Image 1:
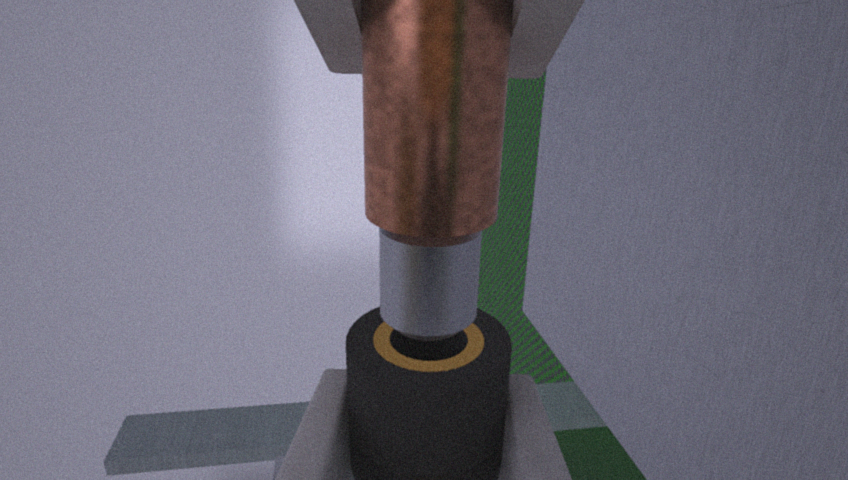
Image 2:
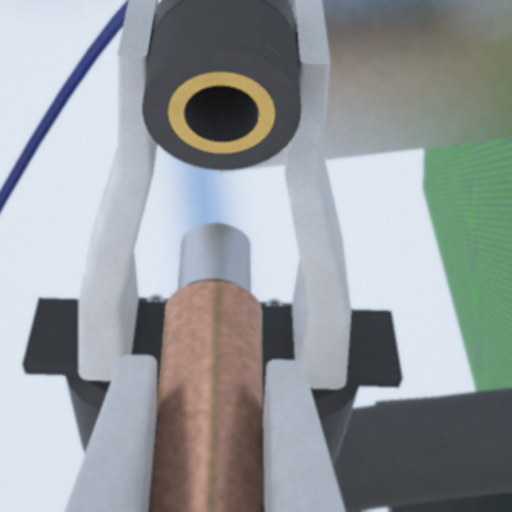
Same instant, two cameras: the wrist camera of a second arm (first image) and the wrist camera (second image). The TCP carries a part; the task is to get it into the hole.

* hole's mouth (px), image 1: [428, 338]
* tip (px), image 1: [427, 322]
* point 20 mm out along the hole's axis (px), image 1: [431, 215]
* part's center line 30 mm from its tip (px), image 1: [435, 59]
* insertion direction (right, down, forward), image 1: [-0.02, 0.92, 0.39]
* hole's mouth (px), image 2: [221, 114]
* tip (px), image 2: [216, 237]
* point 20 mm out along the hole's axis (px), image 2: [217, 208]
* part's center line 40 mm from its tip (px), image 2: [207, 481]
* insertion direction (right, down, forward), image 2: [0.03, -0.74, 0.67]
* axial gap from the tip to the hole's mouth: 12.4 mm
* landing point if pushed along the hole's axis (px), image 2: [218, 183]
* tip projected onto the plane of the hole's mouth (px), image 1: [425, 406]
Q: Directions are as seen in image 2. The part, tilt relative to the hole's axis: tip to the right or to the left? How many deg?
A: 0°
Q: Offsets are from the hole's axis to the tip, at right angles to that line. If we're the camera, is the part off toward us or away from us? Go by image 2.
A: away from us
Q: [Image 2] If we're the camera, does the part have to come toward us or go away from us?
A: toward us
